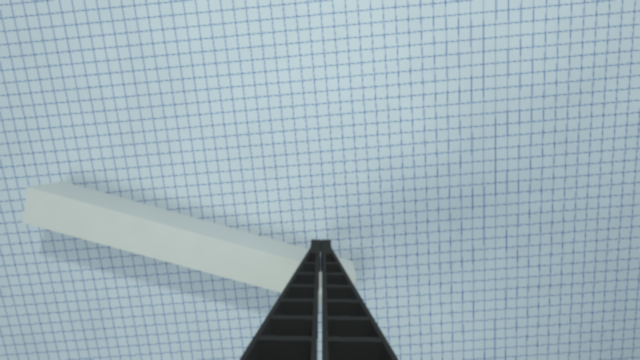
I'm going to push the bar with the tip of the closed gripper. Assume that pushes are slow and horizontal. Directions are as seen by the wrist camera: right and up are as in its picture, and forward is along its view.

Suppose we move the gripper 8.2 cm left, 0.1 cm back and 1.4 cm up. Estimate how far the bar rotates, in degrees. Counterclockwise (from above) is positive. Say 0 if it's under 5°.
0

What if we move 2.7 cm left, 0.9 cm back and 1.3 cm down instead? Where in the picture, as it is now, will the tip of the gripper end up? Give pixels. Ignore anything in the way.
(279, 272)

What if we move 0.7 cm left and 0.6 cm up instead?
(309, 238)

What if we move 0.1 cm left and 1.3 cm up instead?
(319, 229)

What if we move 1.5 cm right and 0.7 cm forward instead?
(341, 245)

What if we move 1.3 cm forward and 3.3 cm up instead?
(320, 198)
